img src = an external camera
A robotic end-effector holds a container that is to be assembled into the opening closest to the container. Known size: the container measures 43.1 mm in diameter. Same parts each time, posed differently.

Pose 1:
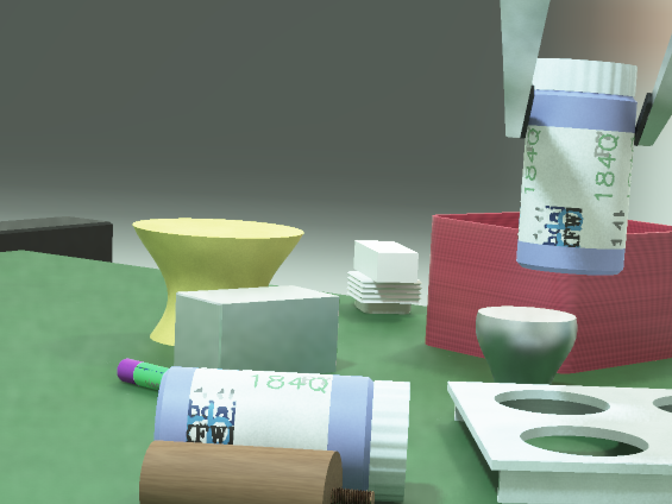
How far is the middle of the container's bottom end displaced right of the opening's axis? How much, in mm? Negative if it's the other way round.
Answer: +3.0
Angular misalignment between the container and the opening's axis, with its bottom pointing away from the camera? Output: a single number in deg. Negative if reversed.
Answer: -2

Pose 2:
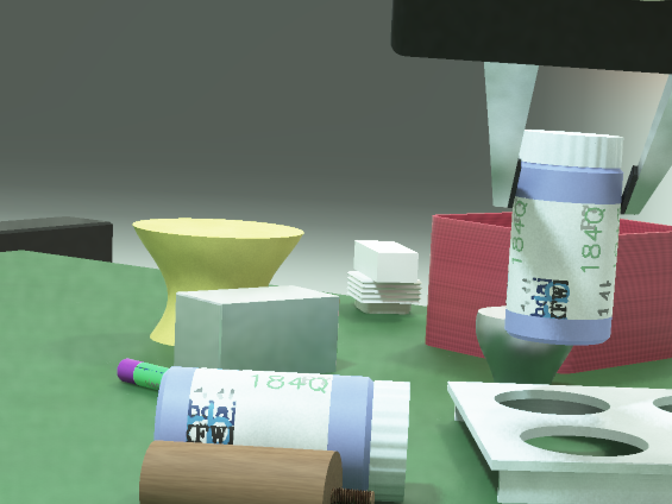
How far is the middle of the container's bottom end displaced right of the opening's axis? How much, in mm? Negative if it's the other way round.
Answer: 0.0
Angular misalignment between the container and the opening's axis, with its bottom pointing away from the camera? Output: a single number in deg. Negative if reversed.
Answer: -1

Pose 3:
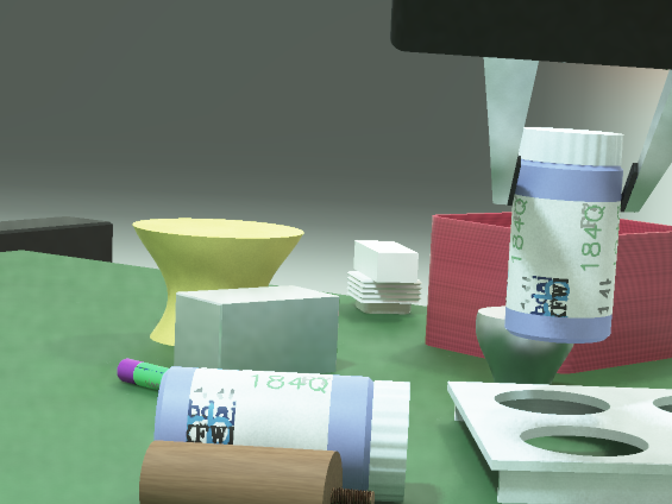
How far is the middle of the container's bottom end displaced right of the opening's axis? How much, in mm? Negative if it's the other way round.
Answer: 0.0
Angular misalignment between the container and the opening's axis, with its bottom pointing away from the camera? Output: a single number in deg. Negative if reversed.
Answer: 0

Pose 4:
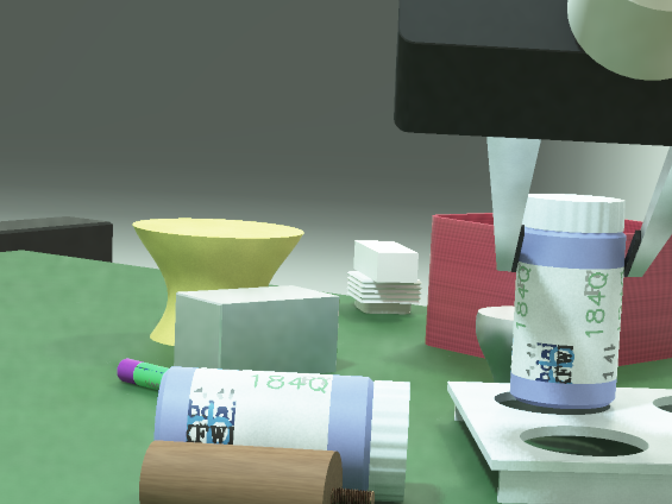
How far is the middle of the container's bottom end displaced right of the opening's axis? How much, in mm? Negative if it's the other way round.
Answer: +4.0
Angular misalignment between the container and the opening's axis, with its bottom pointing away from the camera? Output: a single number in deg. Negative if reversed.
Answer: -1

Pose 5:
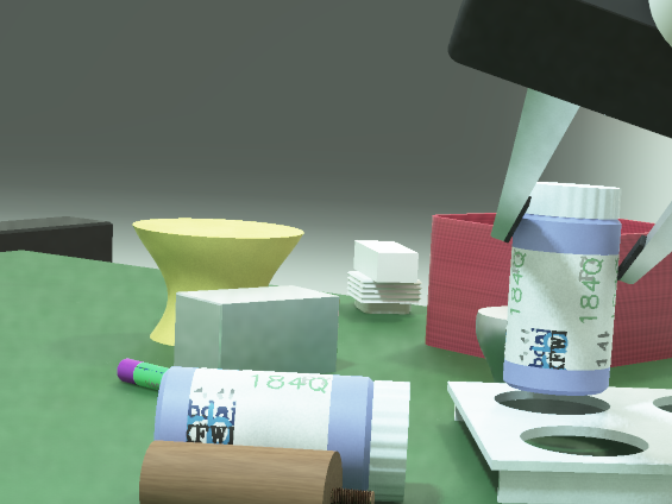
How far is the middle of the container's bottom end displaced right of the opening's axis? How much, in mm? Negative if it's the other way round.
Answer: +0.8
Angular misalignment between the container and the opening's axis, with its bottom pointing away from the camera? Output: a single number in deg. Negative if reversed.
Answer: -2

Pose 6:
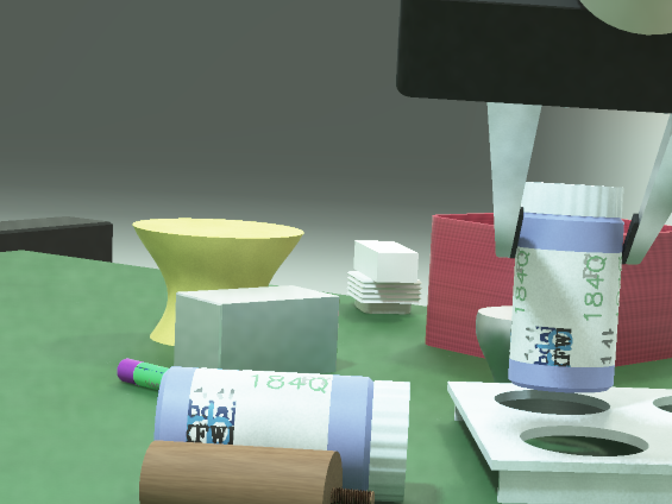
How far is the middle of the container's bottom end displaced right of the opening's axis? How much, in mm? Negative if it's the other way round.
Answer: +2.9
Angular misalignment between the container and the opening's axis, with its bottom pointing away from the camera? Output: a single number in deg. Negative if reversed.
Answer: -4

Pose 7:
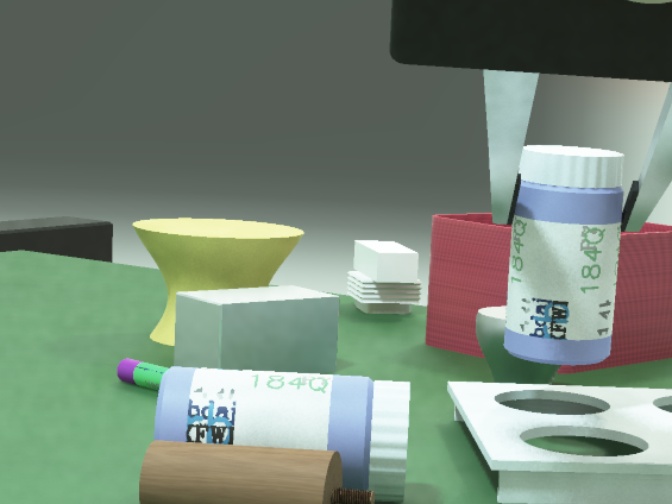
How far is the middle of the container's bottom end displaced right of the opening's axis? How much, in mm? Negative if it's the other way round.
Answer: +0.4
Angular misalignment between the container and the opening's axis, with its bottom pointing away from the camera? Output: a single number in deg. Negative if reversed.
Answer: +2
